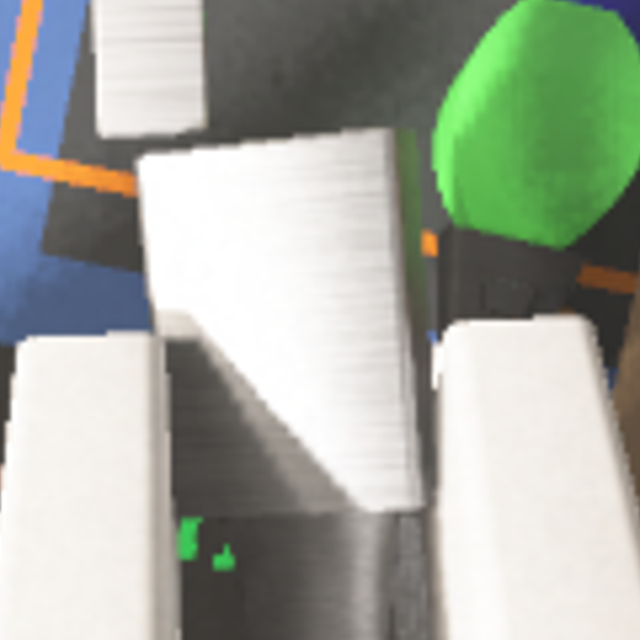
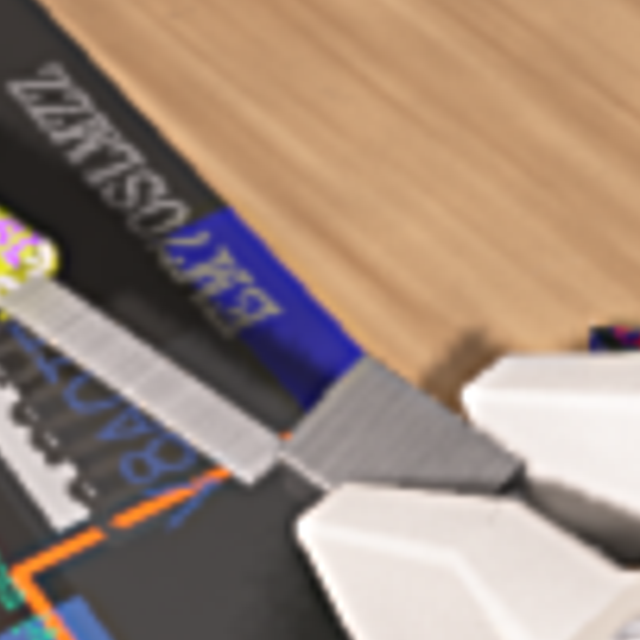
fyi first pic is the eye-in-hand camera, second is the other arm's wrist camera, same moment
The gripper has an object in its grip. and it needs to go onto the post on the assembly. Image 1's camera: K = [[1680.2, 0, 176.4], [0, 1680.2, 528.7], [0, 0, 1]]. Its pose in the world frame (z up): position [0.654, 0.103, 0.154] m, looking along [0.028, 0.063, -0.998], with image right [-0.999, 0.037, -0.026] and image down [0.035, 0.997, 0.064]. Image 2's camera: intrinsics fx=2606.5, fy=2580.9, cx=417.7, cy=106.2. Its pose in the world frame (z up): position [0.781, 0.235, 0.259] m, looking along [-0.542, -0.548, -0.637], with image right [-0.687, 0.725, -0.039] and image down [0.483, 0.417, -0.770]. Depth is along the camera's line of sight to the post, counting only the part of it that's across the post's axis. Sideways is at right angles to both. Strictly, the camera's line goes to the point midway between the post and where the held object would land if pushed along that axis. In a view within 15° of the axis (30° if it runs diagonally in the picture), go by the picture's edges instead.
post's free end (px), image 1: x=153, y=134
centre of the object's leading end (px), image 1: x=277, y=140
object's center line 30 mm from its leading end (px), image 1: x=318, y=621
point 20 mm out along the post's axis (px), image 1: x=165, y=460
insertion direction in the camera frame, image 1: [-0.04, -1.00, -0.06]
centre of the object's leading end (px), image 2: x=326, y=421
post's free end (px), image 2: x=271, y=466
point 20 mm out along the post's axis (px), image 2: x=405, y=560
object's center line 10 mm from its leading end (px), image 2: x=395, y=470
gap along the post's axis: 1.0 mm
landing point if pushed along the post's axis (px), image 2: x=319, y=416
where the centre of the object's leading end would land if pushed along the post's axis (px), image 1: x=276, y=124
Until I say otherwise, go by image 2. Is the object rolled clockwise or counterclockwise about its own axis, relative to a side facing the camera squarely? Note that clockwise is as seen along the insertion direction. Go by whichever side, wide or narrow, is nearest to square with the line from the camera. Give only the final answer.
clockwise
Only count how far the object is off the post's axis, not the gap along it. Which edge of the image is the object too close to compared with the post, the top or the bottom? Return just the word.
top
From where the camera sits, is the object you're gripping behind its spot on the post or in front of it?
Behind
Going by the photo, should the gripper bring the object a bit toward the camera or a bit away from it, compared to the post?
A bit toward the camera, 2.3 mm.
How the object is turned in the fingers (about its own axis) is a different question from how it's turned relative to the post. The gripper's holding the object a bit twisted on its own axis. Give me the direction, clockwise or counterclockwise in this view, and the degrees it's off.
Counterclockwise, 15°
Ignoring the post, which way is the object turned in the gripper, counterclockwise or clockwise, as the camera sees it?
It's turned counterclockwise in the gripper.
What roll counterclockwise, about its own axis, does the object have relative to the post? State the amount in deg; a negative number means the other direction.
15
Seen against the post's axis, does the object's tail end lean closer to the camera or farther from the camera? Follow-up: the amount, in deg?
farther, 8°
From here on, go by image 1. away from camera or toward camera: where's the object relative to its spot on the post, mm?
toward camera, 1.9 mm
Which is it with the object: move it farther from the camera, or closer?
Move it farther from the camera, 1.9 mm.
